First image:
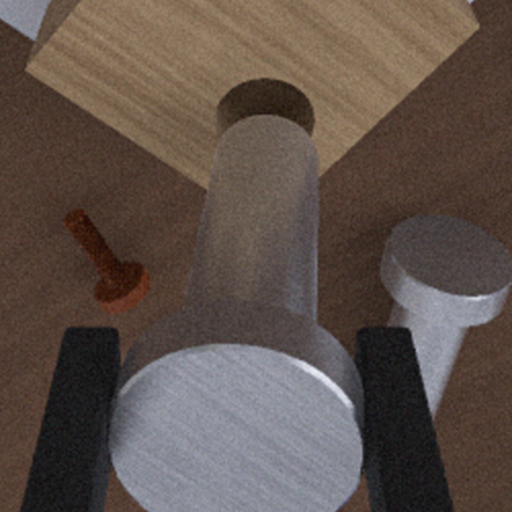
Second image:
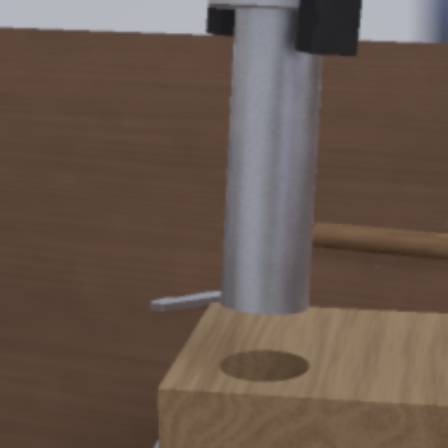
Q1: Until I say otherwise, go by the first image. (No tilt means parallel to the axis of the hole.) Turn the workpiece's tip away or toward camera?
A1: toward

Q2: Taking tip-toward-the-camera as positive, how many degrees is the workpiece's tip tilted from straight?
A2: -7 degrees

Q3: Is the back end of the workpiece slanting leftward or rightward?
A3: It slants leftward.
